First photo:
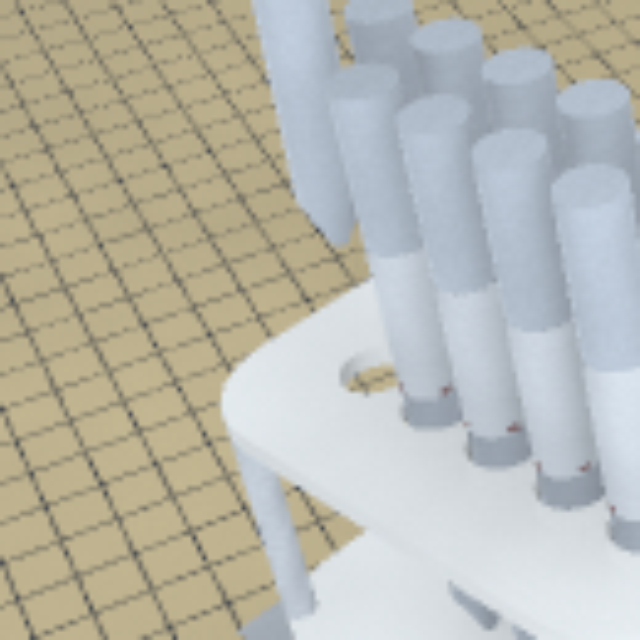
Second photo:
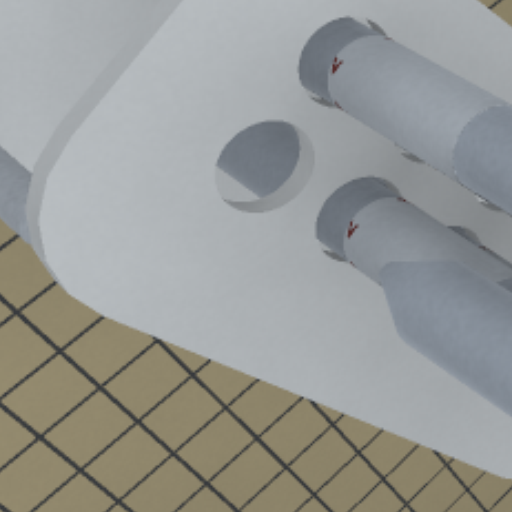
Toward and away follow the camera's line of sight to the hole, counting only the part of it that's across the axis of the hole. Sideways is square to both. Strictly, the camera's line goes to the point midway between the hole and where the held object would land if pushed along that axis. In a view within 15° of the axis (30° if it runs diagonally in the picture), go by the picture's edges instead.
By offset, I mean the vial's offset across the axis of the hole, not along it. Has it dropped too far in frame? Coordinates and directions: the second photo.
Yes

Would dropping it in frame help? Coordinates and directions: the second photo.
No

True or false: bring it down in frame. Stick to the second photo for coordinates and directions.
False

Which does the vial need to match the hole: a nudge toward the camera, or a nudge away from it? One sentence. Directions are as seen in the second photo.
It needs a nudge toward the camera.

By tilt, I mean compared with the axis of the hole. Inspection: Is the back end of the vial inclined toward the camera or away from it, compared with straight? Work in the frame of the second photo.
The back end is inclined 2° away from the camera.

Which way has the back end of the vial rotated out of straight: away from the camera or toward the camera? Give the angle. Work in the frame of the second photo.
Away from the camera, 2°
